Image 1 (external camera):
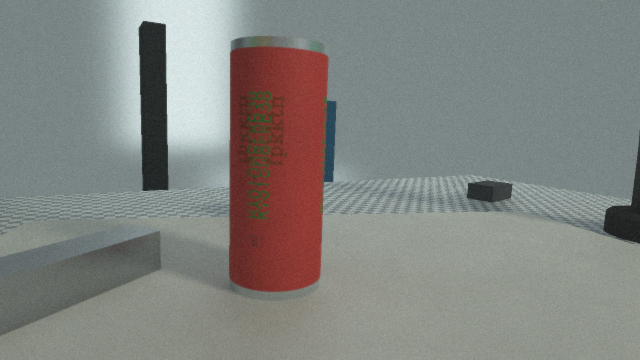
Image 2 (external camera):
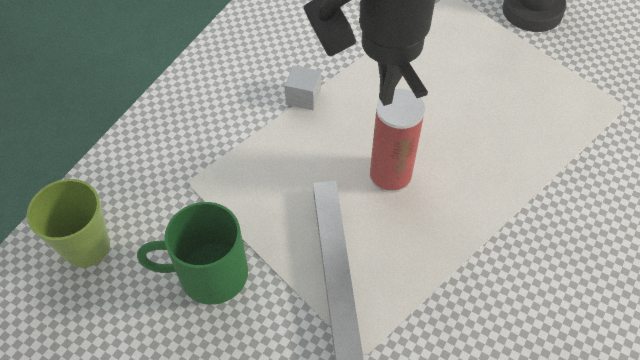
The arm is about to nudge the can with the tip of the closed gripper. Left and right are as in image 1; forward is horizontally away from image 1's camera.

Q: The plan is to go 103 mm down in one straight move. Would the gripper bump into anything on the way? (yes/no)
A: yes
